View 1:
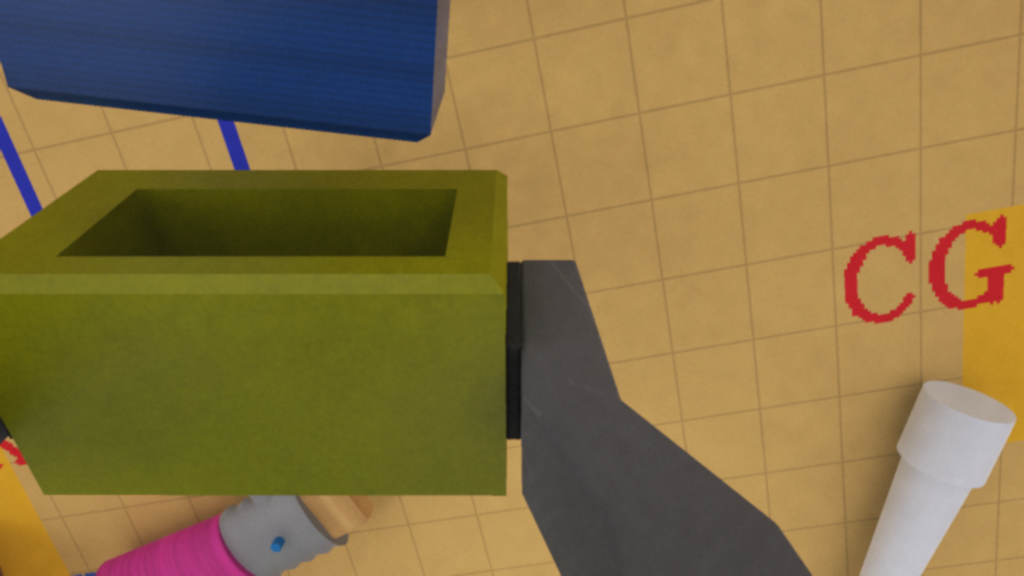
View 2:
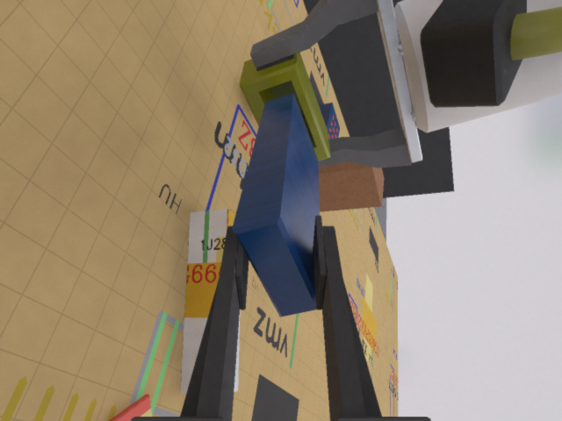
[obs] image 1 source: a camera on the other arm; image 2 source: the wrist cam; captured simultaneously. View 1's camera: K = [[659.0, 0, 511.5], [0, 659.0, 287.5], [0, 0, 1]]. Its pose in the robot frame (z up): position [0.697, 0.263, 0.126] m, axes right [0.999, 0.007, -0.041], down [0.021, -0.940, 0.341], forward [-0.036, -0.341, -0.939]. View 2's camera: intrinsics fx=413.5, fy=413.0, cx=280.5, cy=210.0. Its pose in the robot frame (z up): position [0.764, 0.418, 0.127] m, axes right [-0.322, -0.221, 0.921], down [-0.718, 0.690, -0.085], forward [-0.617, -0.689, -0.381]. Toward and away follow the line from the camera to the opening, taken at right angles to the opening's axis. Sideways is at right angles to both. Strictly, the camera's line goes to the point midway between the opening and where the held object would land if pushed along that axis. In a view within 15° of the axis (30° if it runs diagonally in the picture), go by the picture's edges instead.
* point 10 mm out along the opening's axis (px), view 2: [288, 131]
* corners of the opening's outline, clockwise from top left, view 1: [56, 256], [136, 189], [457, 189], [445, 256]
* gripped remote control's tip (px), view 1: [251, 102]
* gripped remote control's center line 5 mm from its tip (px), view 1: [246, 48]
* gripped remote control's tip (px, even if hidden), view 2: [292, 131]
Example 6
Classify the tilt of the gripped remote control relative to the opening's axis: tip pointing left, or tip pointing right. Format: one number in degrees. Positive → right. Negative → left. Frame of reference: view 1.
-6
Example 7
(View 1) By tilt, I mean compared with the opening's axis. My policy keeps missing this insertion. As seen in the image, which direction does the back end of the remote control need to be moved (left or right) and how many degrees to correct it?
Left, 6 degrees
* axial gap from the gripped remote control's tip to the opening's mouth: 13.6 mm
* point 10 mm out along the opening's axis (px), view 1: [257, 130]
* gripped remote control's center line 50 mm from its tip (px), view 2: [287, 187]
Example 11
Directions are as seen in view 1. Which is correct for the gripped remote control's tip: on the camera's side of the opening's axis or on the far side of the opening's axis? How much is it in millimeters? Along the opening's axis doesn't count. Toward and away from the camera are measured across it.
camera's side, 2.6 mm
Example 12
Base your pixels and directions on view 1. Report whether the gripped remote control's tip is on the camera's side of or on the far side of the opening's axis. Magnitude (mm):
camera's side, 2.6 mm
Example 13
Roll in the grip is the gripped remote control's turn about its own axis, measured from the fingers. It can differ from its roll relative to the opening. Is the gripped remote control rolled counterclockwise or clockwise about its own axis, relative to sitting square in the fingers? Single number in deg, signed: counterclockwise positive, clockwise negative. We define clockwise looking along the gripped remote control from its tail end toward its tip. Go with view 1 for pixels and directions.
21
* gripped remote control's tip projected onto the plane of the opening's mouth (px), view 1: [278, 229]
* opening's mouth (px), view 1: [275, 219]
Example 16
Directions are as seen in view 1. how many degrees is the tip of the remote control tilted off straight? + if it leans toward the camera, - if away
-3°
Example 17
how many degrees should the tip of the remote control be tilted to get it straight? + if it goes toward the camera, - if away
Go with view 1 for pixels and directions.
+3°
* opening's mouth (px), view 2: [289, 120]
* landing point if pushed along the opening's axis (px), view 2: [292, 117]
